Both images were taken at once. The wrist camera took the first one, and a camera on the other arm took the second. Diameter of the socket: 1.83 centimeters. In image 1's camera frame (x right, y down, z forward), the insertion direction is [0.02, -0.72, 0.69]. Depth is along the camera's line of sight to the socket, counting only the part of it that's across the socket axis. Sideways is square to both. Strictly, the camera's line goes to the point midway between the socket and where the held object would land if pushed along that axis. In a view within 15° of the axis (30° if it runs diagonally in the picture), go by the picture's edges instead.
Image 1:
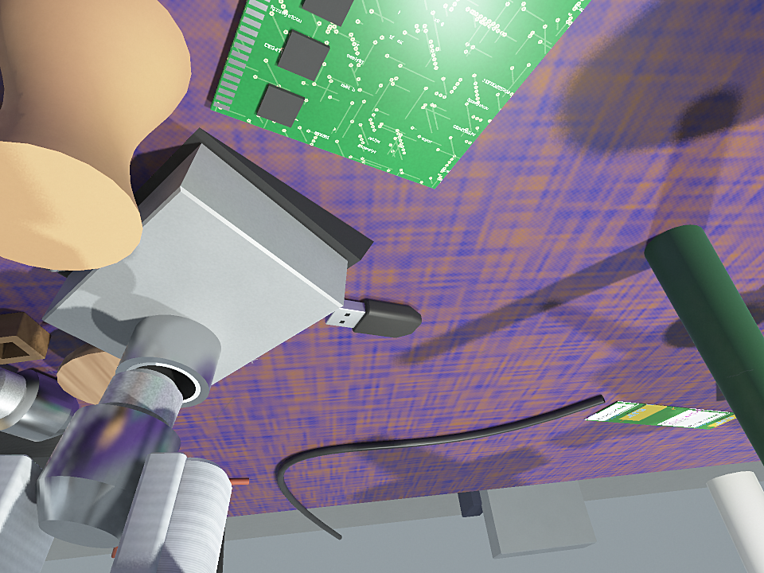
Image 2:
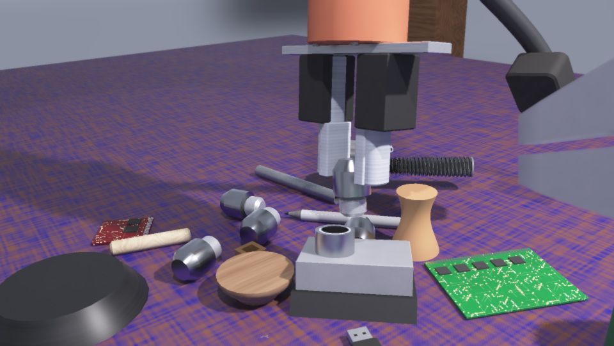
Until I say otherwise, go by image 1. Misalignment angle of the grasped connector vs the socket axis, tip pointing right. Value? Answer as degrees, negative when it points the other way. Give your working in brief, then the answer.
Tip at (151, 382)
30 mm back along its center line: (96, 499)
If it were straight, that would be at (106, 499)
The difference has a component of 9.5 px left
At about 4.97 px/mm, that's 9.5 / 4.97 = 1.9 mm
Its rear end leans asin(1.9 / 30) = 4° that way, so its tip points right
Final answer: 4

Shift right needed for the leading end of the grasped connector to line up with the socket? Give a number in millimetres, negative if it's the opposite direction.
2.8

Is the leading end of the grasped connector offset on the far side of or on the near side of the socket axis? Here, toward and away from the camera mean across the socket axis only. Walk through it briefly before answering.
Image 1: tip at (151, 382), socket at (163, 383)
Image 2: tip at (353, 215), socket at (335, 229)
Let g be the gap along the axis, d the offset away from image 1's camera, and s the offset to the right in image 1
s ≈ -2.8 mm
In image 1 it looks 0.4 mm out along the axis: 0.86 g + 0.5 d = 0.4
In image 2 it looks 12.0 mm across the axis (right is positive): -0.96 d + 0.27 s = 12.0
Solving: g = 8.2 mm, d = -13.3 mm
Final answer: Near side
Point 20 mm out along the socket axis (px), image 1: (139, 449)
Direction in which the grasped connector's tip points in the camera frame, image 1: [0.09, -0.72, 0.69]
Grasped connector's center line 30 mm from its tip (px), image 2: (351, 170)
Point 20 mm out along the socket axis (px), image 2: (335, 199)
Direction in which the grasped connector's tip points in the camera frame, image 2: [0.05, 0.99, 0.12]
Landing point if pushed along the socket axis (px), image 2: (353, 227)
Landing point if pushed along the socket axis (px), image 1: (161, 356)

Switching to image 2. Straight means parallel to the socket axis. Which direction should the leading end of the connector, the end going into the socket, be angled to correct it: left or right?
left

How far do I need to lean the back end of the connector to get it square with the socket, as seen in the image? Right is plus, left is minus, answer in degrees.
3°

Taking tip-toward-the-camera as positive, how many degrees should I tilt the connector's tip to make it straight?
-3 degrees
